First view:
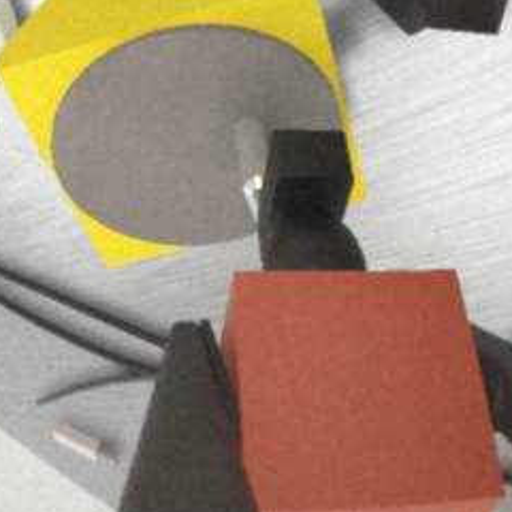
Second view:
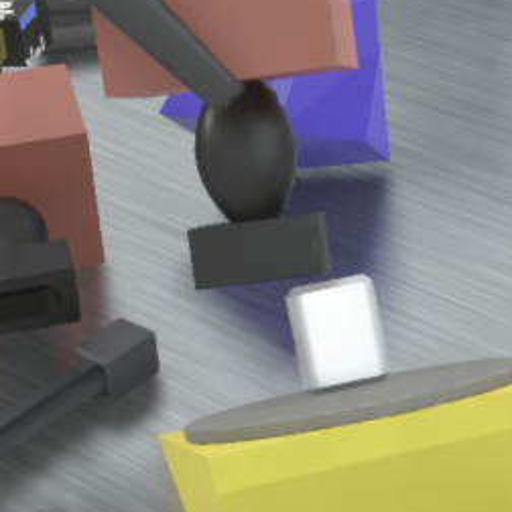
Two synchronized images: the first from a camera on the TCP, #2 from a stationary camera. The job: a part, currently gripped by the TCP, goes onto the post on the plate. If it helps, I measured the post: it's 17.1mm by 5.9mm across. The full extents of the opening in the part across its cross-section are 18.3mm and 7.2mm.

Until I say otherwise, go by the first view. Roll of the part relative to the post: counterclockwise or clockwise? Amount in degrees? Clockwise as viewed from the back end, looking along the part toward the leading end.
clockwise, 20°
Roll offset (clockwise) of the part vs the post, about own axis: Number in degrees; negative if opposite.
20
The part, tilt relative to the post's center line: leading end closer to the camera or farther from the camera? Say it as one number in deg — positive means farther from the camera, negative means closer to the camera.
-3
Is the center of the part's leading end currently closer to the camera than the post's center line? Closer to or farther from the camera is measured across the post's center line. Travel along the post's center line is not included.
yes
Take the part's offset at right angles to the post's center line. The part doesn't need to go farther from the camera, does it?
Yes, it does.
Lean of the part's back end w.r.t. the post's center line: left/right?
left
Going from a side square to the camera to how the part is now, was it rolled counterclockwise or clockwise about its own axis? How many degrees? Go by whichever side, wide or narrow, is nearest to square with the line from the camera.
clockwise, 14°
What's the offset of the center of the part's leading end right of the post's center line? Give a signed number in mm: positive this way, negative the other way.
7.7
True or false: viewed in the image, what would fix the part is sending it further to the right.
False
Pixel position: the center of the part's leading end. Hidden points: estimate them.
[299, 174]
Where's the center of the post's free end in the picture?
[266, 210]
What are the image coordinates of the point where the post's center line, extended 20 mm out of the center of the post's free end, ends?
[280, 289]
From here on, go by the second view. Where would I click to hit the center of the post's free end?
[327, 281]
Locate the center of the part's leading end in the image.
[264, 279]
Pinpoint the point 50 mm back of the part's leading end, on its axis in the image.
[227, 20]
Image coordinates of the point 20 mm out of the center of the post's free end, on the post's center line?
[306, 178]
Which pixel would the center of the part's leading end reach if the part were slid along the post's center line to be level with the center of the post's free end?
[266, 292]
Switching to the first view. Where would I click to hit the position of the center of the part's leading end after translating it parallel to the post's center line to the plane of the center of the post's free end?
[296, 164]
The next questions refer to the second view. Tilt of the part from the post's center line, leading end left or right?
left
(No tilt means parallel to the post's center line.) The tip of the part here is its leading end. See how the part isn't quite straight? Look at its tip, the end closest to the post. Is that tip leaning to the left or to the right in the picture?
Left
